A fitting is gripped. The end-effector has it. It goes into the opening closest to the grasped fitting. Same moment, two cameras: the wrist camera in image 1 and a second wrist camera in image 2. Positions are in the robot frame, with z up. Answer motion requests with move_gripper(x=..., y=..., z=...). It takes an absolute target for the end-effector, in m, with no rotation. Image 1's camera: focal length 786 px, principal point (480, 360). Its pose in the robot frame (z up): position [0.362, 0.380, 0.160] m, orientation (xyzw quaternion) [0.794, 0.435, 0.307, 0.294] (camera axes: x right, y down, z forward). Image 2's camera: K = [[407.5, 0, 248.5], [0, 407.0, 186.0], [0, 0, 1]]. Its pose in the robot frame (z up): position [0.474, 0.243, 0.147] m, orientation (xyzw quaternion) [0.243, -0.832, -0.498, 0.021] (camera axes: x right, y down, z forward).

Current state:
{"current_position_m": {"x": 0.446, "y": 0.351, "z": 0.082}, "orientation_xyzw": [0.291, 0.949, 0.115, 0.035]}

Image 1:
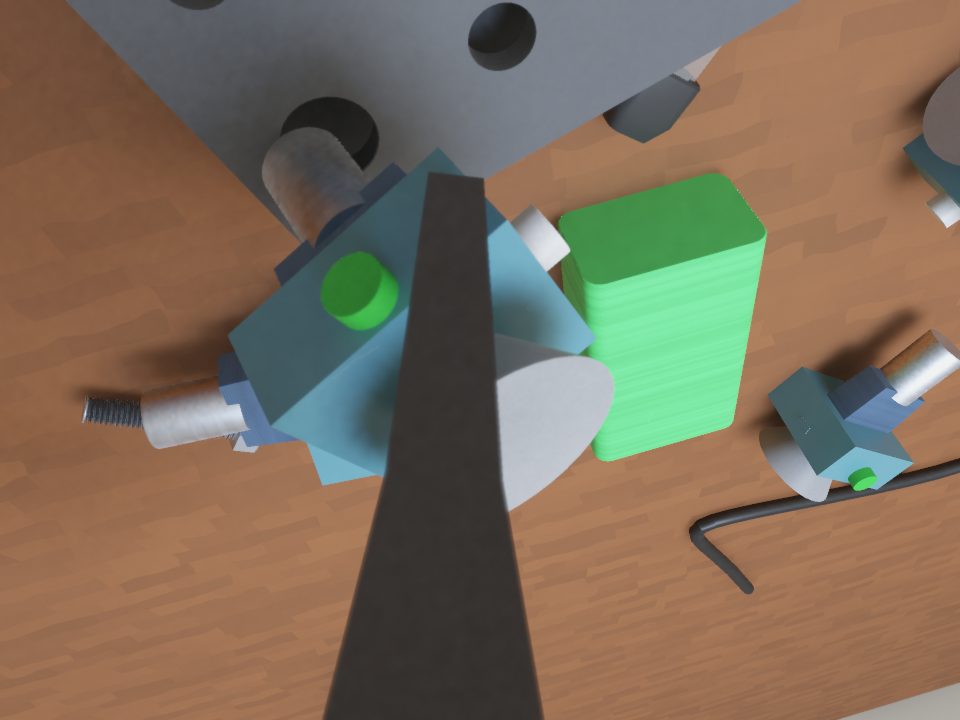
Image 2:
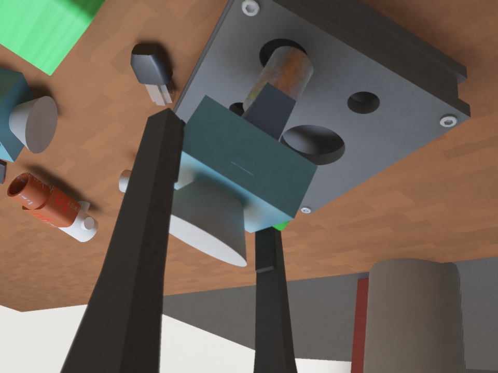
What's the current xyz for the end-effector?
{"x": 0.446, "y": 0.351, "z": 0.082}
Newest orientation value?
[0.291, 0.949, 0.115, 0.035]
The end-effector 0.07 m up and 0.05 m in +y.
move_gripper(x=0.446, y=0.401, z=0.152)
